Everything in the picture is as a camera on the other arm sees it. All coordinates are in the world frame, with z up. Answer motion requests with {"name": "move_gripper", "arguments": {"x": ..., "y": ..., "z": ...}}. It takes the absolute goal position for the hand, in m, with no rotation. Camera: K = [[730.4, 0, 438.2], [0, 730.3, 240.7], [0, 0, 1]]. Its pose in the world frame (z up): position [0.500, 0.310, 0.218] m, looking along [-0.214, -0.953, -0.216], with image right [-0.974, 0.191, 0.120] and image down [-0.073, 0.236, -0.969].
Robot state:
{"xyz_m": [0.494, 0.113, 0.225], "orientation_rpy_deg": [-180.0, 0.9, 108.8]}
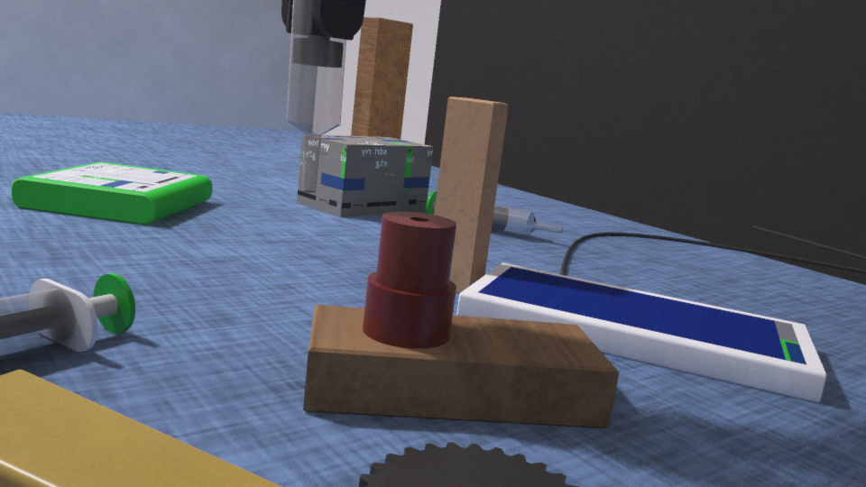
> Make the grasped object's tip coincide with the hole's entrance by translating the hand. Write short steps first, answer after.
Now at [0.494, 0.113, 0.225]
Move by [-0.026, 0.021, -0.001]
x: 0.494 - 0.026 = 0.468
y: 0.113 + 0.021 = 0.134
z: 0.225 - 0.001 = 0.224
Answer: {"name": "move_gripper", "arguments": {"x": 0.468, "y": 0.134, "z": 0.224}}
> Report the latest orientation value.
[-180.0, 0.9, 108.8]
